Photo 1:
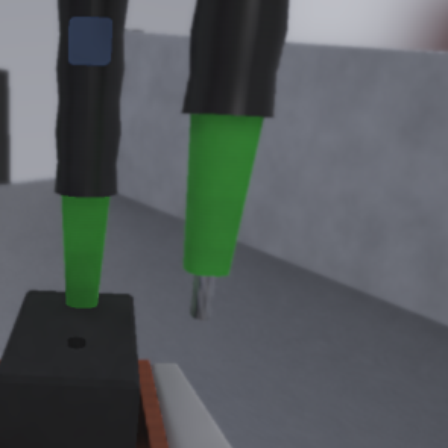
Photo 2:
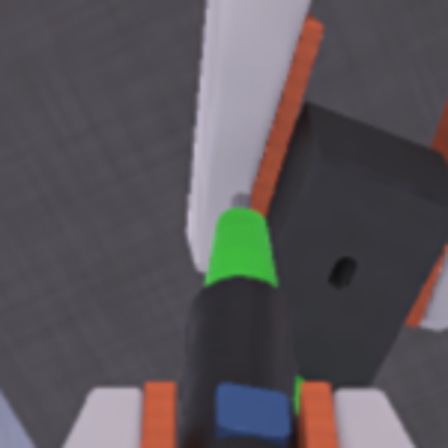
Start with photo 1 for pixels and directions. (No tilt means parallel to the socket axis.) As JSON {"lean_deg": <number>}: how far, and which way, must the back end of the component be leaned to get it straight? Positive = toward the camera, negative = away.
{"lean_deg": 4}
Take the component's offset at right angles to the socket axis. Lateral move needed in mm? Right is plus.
-15.7 mm
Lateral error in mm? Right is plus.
15.7 mm
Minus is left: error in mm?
15.7 mm
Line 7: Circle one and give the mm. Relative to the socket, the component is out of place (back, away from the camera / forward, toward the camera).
Forward, toward the camera, 5.2 mm
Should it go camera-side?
No.
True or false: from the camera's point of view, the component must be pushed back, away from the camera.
True
